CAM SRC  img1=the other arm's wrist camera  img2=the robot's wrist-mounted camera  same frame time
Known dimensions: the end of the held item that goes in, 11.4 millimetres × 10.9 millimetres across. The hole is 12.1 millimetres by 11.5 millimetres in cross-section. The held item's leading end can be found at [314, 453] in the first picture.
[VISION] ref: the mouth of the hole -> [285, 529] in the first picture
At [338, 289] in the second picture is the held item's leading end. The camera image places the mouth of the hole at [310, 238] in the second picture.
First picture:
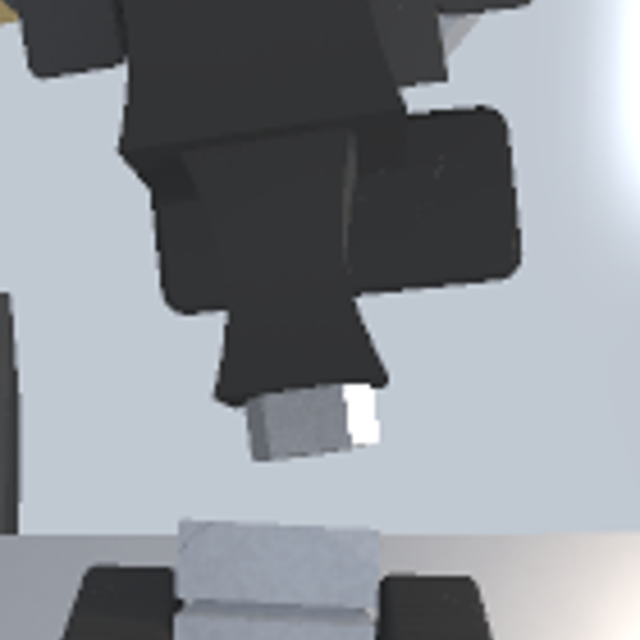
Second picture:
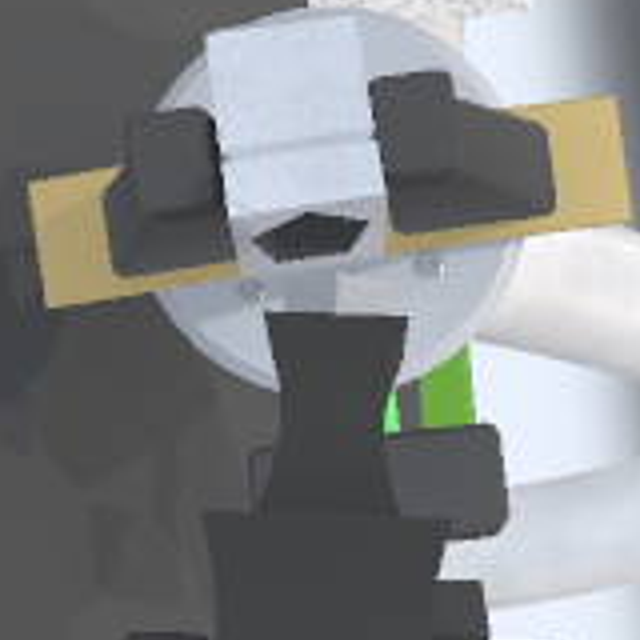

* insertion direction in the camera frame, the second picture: [-0.16, -0.97, 0.21]
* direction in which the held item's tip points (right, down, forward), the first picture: [0.14, 0.99, -0.05]
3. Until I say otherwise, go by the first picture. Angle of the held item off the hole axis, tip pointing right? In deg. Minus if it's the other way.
+11.0
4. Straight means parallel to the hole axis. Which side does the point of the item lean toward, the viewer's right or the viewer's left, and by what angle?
The viewer's right, 11.0°
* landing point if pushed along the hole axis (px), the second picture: [329, 232]
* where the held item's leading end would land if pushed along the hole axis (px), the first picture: [310, 530]
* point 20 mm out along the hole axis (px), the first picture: [298, 302]
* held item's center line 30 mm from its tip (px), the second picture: [327, 568]
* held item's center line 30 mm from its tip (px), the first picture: [267, 121]
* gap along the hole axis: 6.8 mm
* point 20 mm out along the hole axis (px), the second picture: [337, 411]
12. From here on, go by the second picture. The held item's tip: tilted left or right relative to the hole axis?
right
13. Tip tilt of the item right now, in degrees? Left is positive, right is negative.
-11.0°
